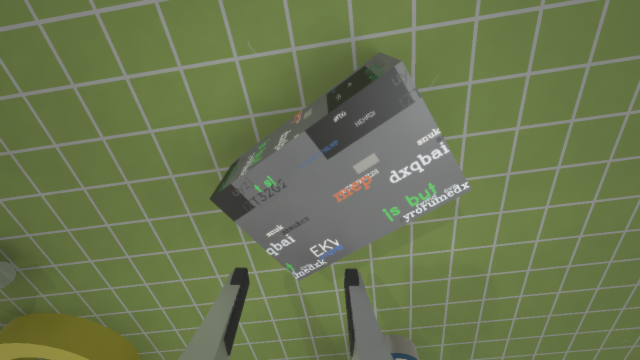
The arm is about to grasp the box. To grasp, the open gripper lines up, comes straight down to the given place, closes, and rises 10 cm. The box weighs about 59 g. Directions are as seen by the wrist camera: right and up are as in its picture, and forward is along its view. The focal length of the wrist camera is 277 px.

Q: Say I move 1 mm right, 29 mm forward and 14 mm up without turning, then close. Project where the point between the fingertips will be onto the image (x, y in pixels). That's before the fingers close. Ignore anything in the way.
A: [302, 236]

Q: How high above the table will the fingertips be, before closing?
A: 11 mm

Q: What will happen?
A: It slips out as the fingers close.
